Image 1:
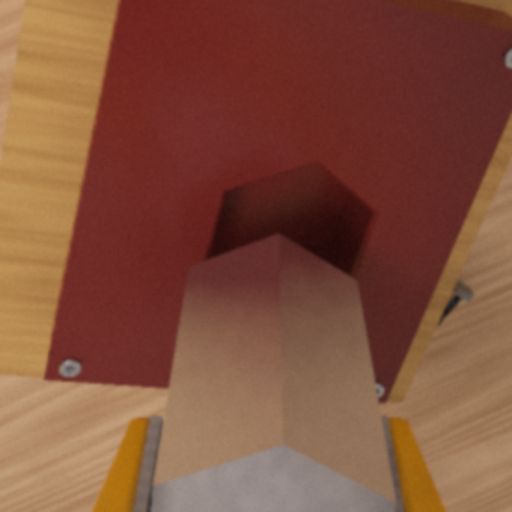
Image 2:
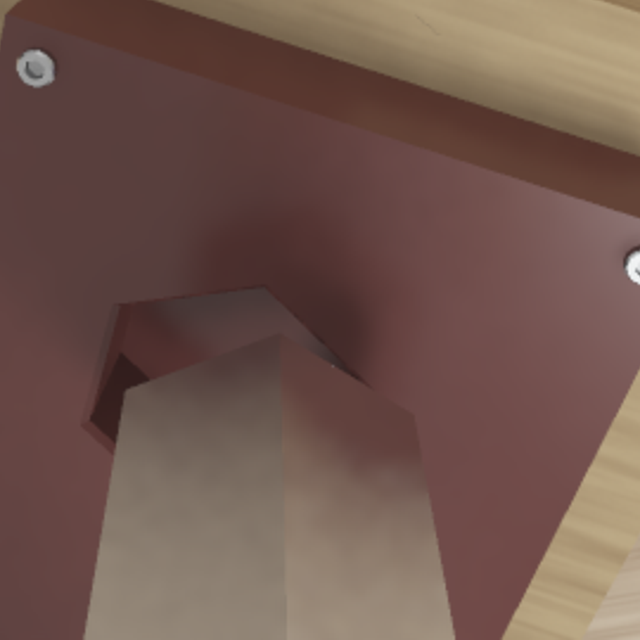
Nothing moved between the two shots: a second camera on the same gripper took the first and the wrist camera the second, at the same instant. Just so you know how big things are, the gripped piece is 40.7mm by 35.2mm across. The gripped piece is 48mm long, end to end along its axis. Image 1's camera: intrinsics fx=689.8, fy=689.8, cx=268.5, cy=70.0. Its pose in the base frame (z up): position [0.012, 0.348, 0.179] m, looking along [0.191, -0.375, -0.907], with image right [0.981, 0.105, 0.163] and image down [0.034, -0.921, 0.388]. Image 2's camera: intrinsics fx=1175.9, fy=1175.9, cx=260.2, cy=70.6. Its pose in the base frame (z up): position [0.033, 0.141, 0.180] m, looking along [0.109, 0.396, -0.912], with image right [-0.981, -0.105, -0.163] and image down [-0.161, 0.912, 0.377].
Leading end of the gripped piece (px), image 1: (268, 312)
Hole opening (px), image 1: (291, 241)
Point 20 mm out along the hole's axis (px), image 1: (309, 300)
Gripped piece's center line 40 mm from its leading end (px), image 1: (268, 489)
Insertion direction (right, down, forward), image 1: [-0.16, -0.39, 0.91]
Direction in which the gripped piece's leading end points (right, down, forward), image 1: [0.00, -0.39, 0.92]
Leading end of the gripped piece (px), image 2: (261, 468)
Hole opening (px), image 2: (223, 409)
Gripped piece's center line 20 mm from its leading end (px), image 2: (261, 596)
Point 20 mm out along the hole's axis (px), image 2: (193, 512)
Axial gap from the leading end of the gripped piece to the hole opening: 16.5 mm
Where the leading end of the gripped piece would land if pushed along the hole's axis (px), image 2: (281, 386)
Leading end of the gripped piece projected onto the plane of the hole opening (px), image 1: (257, 262)
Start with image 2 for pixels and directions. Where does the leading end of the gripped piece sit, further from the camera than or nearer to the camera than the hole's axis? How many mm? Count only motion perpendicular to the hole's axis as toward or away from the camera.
Nearer, 6.7 mm
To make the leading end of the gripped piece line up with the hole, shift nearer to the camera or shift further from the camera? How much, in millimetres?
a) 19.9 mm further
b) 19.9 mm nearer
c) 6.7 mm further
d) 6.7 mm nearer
c
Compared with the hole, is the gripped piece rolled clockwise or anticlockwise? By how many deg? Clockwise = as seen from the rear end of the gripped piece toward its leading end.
Anticlockwise, 9.5°
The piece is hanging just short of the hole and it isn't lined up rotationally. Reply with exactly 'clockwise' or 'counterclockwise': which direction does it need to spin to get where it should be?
clockwise
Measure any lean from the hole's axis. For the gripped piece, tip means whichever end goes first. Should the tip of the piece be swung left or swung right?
It should be swung right.
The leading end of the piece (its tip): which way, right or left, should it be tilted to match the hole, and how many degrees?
Right, 9.2°
